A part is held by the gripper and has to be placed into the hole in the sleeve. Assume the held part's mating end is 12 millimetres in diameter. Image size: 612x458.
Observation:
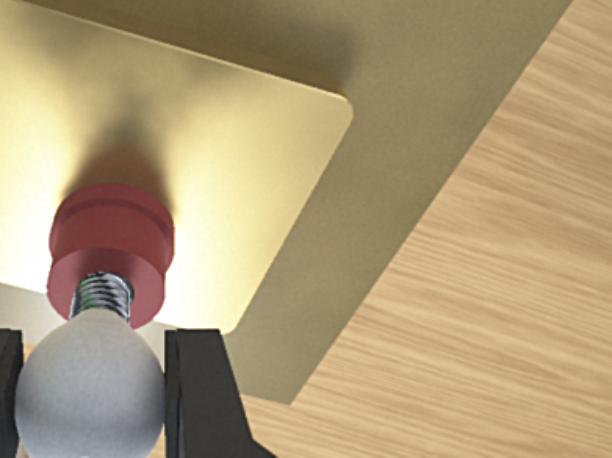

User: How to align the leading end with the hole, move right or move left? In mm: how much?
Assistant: Right, 1 mm
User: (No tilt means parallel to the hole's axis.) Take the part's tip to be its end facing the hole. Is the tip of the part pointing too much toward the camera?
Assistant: No
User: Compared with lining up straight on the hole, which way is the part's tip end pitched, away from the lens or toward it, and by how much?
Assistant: Away from the lens, 11°
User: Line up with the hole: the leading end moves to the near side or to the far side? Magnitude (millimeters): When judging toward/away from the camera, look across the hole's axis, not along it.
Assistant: Far side, 1 mm
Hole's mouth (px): [105, 292]
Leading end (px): [102, 294]
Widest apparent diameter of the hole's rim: 59 px
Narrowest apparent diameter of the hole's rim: 41 px
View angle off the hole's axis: 48°
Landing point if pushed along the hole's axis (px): [102, 290]
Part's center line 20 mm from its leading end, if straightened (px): [90, 381]
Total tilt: 11°
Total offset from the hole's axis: 1 mm
